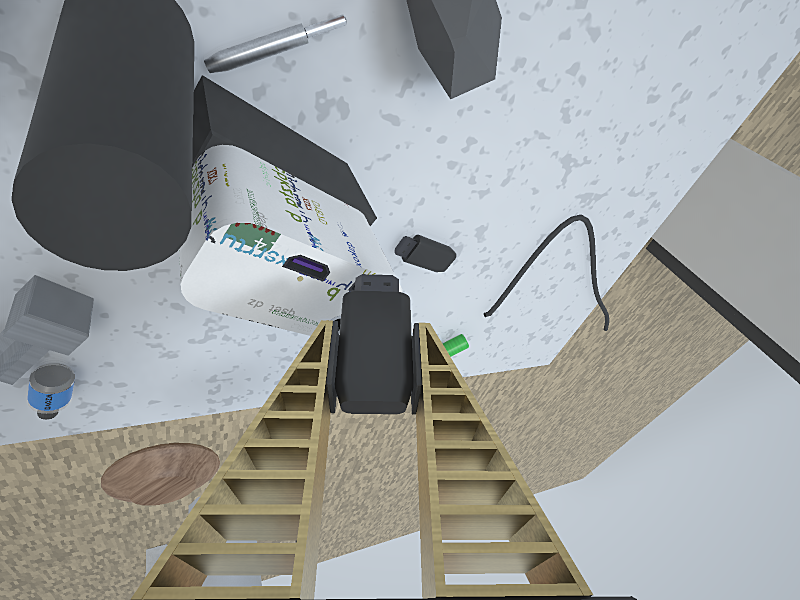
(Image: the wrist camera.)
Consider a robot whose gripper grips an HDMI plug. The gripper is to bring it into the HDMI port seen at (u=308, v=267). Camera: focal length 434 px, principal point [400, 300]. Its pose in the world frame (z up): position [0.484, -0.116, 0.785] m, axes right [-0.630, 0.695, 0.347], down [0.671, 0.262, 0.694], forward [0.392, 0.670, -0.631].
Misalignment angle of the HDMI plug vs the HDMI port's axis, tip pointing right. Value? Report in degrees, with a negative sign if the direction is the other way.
19.5
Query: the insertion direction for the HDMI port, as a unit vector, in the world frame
[0.00, 0.00, -1.00]
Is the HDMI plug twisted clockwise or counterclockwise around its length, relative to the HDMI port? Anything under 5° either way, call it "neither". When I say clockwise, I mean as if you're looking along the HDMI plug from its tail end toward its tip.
counterclockwise
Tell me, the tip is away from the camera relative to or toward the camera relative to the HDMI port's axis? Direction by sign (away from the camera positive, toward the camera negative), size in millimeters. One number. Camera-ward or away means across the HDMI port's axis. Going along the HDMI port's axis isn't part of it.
5.2
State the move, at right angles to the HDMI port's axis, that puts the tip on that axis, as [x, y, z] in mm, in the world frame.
[11.9, -15.8, 0.0]
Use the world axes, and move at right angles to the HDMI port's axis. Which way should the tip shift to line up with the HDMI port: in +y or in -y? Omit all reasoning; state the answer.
-y
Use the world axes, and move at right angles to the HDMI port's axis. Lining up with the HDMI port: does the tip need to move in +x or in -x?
+x
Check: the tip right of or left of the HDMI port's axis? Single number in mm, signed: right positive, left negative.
19.1
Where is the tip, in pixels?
[377, 278]
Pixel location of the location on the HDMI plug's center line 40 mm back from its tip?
[374, 389]
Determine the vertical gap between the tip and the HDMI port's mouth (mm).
11.2 mm
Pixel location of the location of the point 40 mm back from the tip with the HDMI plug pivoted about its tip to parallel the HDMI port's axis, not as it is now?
[424, 378]
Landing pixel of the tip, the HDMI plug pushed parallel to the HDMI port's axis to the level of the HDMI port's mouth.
[366, 257]
